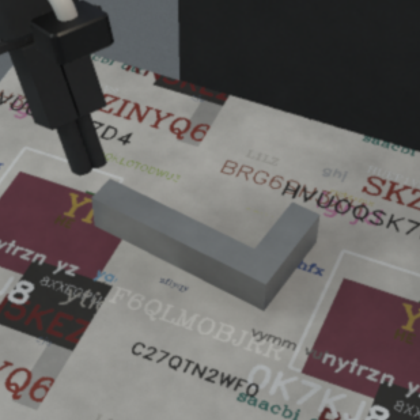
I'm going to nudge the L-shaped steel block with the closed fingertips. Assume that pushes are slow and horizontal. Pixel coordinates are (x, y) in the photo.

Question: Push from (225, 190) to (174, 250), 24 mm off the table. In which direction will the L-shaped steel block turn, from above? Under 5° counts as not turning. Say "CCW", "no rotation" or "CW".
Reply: CCW
